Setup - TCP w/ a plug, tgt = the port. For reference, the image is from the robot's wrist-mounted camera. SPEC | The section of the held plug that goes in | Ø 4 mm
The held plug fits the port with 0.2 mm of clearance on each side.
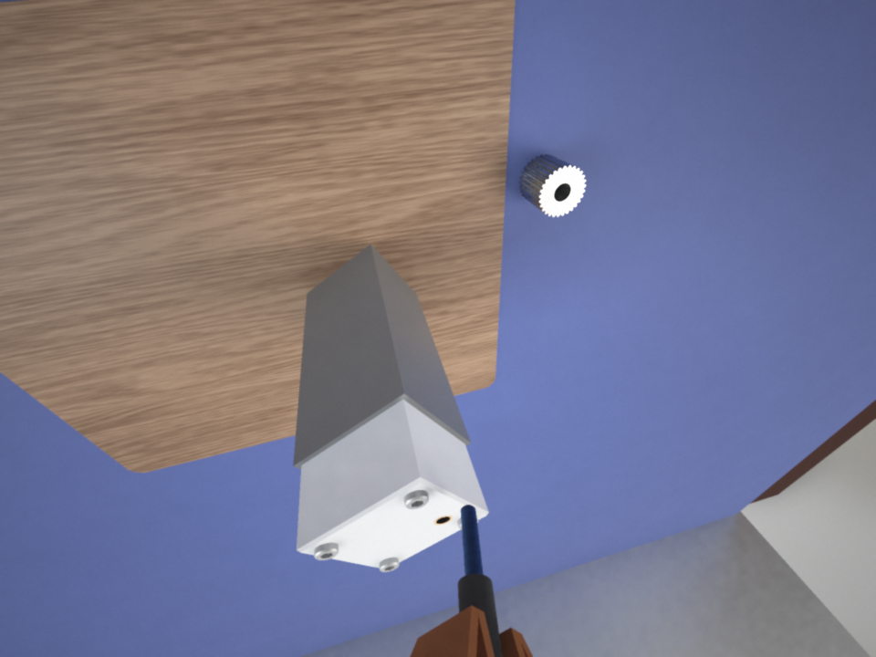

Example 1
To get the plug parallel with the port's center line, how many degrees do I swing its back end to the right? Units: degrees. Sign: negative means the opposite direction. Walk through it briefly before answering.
Tip at (468, 508)
20 mm back along its center line: (475, 595)
If it were straight, that would be at (497, 602)
The difference has a component of 18.6 px to the left
At about 4.78 px/mm, that's 18.6 / 4.78 = 3.9 mm
Its back end leans asin(3.9 / 20) = 11° that way, so its tip points to the right
Answer: 11
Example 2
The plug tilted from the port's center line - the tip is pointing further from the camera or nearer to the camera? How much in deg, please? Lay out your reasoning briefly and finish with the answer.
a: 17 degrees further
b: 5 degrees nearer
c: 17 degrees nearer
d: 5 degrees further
If it were straight, the plug would be seen about 69° from end-on
It's seen about 52° from end-on
Its back end leans 69 - 52 = 17° nearer to the camera, so its tip points further from the camera
Answer: a
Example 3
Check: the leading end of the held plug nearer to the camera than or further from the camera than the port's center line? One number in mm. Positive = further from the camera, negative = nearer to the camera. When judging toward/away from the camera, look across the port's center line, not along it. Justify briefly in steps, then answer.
Tip at (468, 508), port at (443, 520)
Gap along the axis ≈ 4.8 mm
Pushed straight in, it lands at (462, 490)
Its miss has a component of 22.5 px nearer to the camera
Scale that way ≈ 1.5 px/mm
Offset = 22.5 / 1.5 = 15.0 mm
Answer: -15.0
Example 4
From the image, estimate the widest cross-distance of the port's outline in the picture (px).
15
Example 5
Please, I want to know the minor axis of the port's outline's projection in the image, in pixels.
6
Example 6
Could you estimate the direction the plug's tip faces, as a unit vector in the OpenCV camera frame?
[0.01, -0.40, 0.92]
